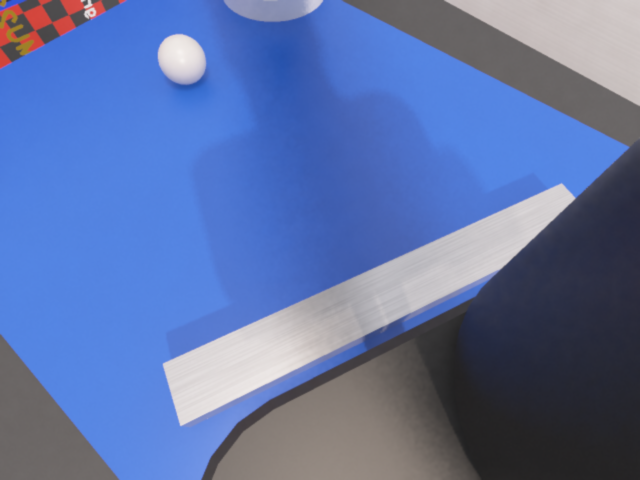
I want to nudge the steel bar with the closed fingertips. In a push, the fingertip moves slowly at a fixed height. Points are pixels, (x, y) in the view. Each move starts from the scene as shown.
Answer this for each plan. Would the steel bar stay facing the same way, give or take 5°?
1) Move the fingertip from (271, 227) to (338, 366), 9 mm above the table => No
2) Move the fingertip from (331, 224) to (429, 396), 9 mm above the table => No
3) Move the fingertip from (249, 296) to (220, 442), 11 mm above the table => No
